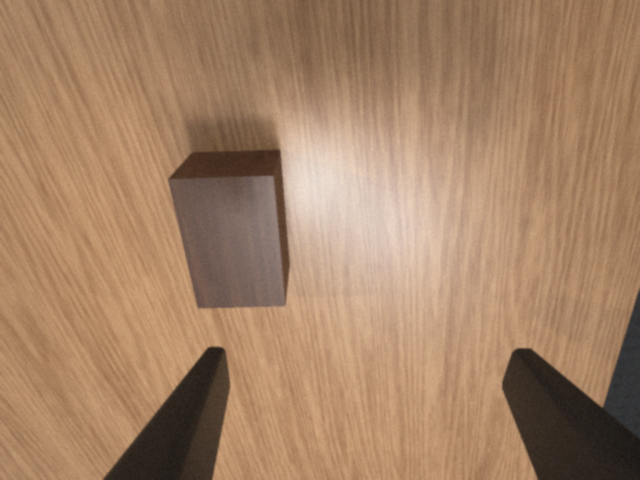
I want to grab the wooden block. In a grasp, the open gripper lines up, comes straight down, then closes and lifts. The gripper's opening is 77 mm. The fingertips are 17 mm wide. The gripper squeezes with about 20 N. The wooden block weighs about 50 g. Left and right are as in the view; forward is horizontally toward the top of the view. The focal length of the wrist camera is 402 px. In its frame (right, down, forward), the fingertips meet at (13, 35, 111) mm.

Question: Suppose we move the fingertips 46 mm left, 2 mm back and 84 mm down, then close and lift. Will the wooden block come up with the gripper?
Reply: Yes

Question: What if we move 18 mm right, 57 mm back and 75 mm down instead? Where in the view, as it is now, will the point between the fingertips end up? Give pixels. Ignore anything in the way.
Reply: (380, 333)

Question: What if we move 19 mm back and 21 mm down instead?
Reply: (357, 360)

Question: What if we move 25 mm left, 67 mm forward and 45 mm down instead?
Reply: (278, 85)

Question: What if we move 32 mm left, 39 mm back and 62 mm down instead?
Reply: (278, 324)
